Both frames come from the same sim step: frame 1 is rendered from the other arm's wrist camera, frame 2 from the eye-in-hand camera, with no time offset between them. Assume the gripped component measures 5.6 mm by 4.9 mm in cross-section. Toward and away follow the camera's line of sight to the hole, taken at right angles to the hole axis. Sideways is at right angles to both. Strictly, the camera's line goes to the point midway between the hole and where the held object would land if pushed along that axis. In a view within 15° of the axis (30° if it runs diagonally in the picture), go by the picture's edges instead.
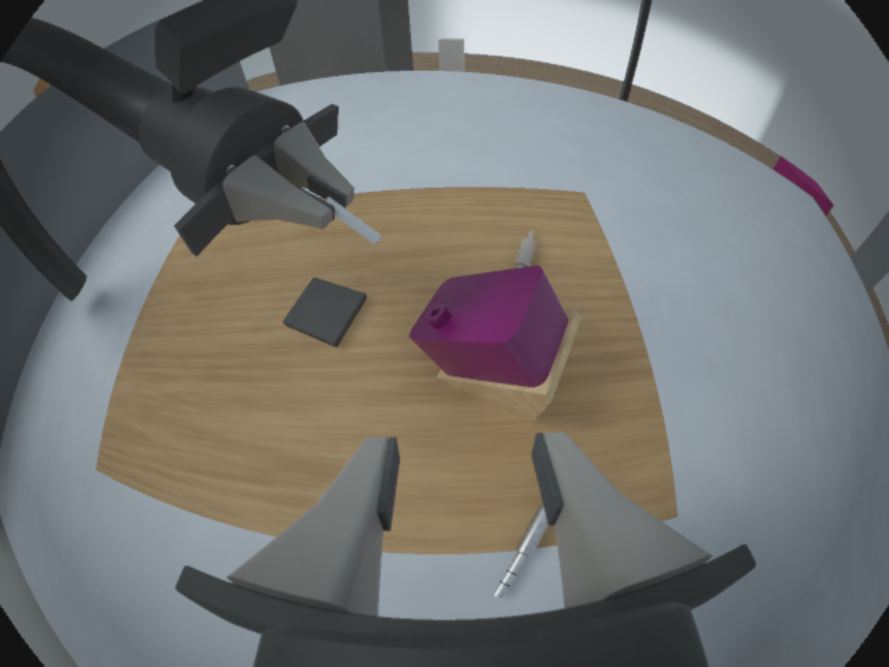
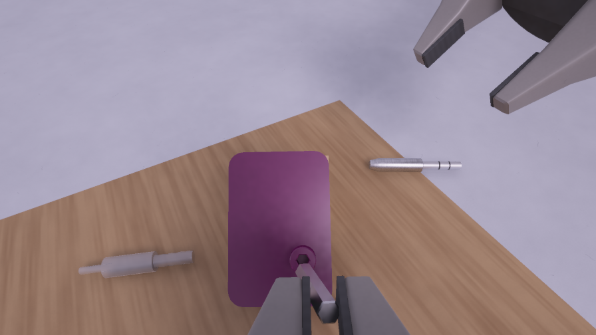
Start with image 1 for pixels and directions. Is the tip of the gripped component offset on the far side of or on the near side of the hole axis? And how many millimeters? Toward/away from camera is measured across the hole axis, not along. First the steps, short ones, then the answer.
Tip at [378, 240], hole at [434, 311]
Gap along the axis ≈ 49.7 mm
Pushed straight in, it lands at [440, 312]
Its miss has a component of 4.7 px to the near side
Scale that way ≈ 0.92 px/mm
Offset = 4.7 / 0.92 = 5.1 mm
Answer: 5.1 mm to the near side

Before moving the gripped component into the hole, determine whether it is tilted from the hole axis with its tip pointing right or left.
Right

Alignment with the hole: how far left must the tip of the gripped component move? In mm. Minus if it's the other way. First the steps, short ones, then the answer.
Tip at [378, 240], hole at [434, 311]
Gap along the axis ≈ 49.7 mm
Pushed straight in, it lands at [440, 312]
Its miss has a component of 4.3 px right
Scale that way ≈ 1.92 px/mm
Offset = 4.3 / 1.92 = 2.2 mm
Answer: 2.2

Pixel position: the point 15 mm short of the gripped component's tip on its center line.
[352, 220]

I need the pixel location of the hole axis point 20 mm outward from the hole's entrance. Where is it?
[411, 285]

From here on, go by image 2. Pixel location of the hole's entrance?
[302, 260]

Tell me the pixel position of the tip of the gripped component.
[304, 271]

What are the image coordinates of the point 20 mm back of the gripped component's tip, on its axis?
[318, 295]

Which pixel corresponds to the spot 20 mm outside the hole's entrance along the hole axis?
[302, 269]

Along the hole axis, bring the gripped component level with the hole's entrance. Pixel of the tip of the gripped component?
[304, 248]

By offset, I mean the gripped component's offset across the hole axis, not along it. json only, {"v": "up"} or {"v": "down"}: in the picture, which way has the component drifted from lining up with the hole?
{"v": "up"}

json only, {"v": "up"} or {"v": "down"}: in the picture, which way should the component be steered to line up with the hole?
{"v": "down"}
